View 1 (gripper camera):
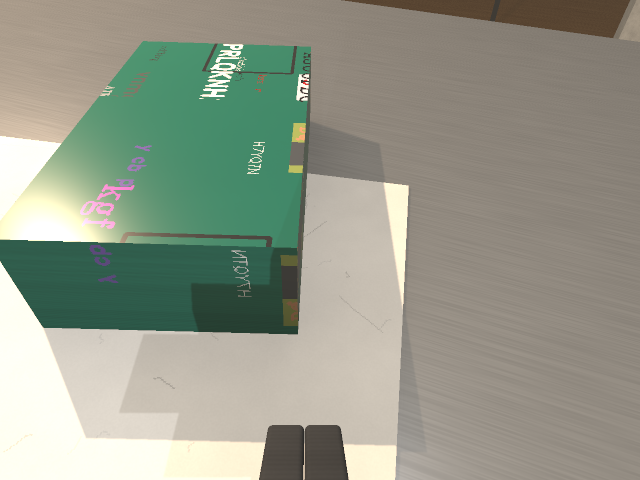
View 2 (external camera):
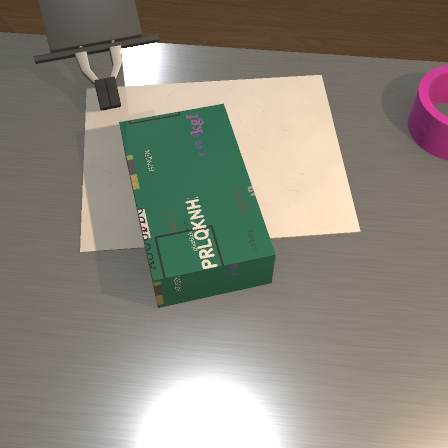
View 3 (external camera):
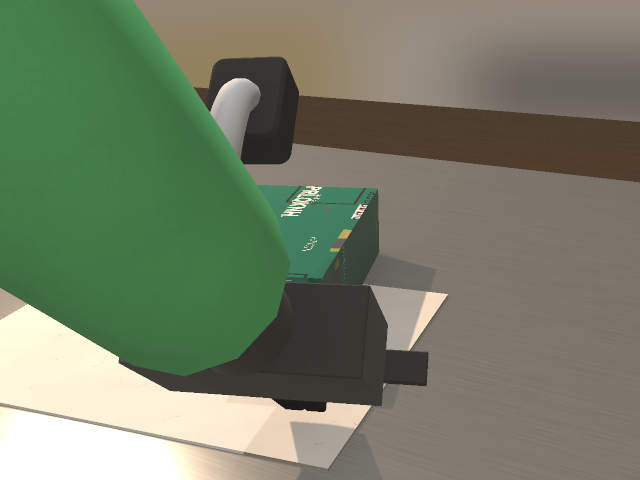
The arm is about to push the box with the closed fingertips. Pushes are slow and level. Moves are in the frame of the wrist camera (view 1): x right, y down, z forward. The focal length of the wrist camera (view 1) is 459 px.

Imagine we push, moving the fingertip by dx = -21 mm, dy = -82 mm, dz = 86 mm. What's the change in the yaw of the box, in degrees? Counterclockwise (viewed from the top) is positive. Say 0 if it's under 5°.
10

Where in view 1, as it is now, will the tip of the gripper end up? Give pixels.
(267, 215)

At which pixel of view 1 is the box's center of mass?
(204, 158)

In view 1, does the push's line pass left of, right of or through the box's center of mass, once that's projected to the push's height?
Right of it

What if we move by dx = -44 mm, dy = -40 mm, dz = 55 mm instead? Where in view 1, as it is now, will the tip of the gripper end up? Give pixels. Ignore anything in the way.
(205, 310)
